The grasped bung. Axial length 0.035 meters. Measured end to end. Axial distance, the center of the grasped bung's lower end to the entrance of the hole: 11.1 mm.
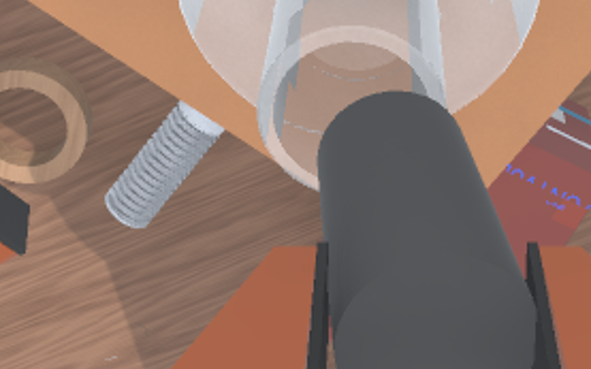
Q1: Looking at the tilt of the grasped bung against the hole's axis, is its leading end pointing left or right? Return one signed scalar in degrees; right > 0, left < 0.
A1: -7
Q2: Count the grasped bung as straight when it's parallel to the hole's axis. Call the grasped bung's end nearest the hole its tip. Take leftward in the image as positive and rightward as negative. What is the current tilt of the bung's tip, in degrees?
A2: 7°
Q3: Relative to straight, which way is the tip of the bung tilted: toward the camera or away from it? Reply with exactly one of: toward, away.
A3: toward
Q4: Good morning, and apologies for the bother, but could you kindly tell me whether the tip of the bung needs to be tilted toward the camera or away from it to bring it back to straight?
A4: Away
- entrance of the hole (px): (351, 114)
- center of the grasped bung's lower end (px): (391, 157)
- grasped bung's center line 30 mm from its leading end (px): (429, 309)
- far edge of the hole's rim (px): (350, 184)
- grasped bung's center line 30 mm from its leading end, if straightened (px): (392, 298)
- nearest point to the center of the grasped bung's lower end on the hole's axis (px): (349, 155)
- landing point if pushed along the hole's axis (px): (391, 116)
